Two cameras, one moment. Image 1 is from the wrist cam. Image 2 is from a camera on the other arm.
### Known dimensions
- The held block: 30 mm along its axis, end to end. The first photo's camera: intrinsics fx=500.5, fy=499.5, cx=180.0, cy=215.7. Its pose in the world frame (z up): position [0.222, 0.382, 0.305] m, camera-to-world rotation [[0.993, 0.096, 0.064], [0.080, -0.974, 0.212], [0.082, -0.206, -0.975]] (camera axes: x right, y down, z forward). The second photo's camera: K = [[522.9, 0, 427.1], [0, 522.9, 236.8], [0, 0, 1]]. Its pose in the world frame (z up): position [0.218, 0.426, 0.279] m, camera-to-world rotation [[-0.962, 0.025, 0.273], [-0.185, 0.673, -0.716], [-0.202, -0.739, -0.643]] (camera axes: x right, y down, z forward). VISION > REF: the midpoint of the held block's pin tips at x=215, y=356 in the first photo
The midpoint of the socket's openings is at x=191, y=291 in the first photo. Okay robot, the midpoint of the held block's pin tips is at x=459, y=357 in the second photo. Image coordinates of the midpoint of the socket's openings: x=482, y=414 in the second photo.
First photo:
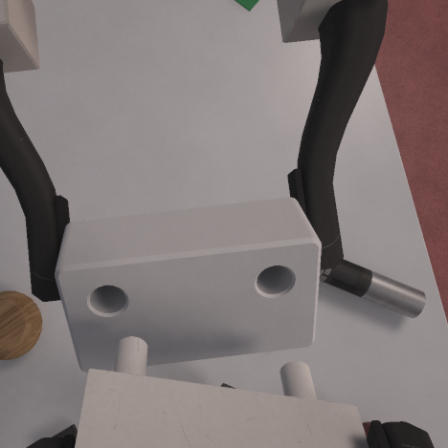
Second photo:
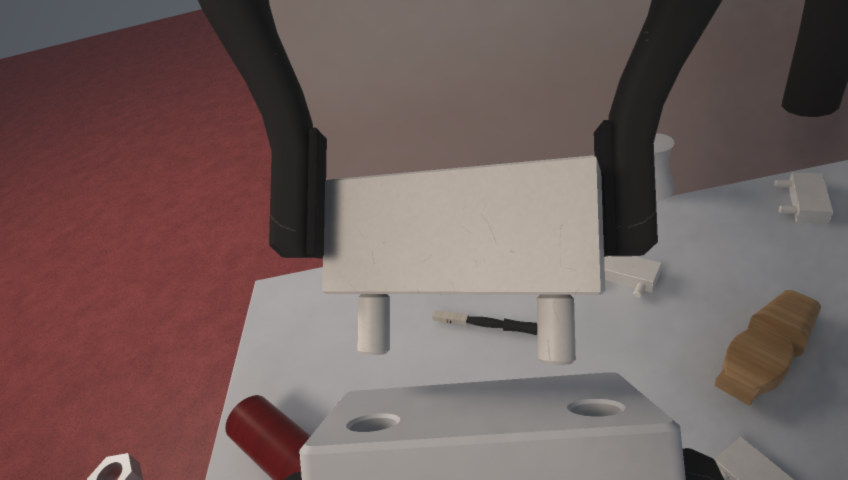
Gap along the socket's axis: 5.8 mm
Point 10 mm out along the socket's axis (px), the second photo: x=476, y=344
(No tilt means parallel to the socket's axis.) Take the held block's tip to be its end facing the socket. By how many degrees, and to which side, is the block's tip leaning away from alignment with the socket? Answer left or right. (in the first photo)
5 degrees, right
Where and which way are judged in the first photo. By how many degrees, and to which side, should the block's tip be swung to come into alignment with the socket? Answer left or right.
5 degrees, left
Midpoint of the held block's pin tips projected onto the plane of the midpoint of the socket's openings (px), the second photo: x=462, y=393
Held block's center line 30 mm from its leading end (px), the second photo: x=457, y=177
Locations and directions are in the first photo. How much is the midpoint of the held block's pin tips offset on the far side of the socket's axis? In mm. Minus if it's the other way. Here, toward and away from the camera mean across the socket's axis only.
11.6
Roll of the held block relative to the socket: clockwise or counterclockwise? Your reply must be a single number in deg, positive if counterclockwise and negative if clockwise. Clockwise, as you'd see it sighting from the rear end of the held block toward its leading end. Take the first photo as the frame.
-17
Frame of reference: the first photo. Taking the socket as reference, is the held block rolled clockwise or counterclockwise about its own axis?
Clockwise
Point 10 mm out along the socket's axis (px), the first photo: x=197, y=328
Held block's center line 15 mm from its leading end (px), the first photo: x=219, y=430
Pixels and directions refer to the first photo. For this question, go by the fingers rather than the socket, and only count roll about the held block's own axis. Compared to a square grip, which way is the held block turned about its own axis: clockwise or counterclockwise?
Clockwise
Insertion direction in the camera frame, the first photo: [-0.08, -0.51, 0.86]
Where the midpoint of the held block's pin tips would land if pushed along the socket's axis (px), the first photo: x=211, y=334
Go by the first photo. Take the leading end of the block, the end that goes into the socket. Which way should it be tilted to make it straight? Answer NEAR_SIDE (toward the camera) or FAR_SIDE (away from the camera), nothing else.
FAR_SIDE
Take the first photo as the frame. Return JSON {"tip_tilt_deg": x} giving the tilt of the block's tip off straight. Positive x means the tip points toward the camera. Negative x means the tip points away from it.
{"tip_tilt_deg": 4}
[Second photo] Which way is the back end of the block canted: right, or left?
It's canted right.
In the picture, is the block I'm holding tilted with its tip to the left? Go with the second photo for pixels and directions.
Yes
